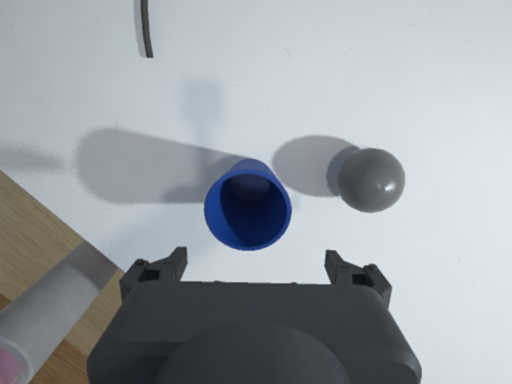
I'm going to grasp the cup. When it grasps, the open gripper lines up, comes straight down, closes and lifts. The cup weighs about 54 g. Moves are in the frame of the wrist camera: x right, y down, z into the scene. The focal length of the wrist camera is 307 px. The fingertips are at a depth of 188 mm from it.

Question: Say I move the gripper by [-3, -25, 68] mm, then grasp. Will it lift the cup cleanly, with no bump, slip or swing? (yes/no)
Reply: yes

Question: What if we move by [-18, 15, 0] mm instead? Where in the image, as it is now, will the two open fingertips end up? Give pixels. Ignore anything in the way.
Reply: [158, 279] and [296, 282]

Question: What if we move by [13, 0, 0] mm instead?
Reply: [208, 255] and [345, 258]
